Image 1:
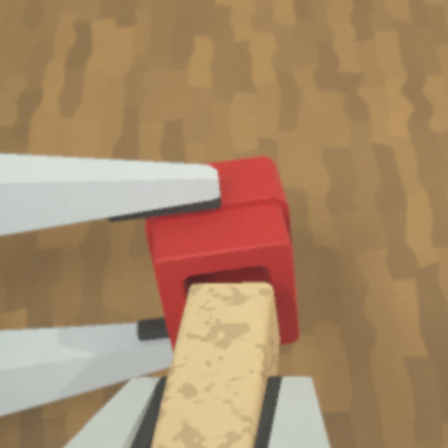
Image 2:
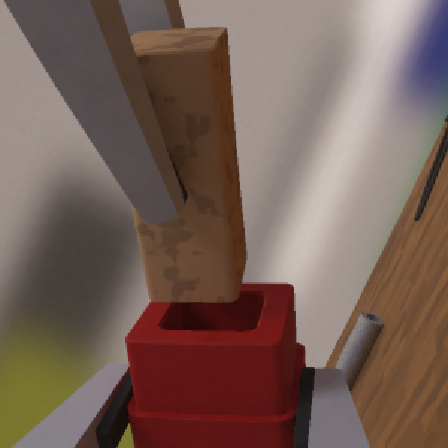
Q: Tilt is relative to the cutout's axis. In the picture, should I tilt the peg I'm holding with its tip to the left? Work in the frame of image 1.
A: Yes
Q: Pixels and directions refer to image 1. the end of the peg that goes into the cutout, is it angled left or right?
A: right
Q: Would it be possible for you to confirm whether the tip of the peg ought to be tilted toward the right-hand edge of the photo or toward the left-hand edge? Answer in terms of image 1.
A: It ought to be tilted toward the left-hand edge.
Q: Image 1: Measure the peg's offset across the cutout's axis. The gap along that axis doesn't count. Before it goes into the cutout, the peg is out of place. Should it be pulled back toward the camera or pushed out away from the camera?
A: Pushed out
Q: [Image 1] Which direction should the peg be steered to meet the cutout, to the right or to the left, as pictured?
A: It should be steered to the left.
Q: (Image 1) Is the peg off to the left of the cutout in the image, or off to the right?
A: It's off to the right.
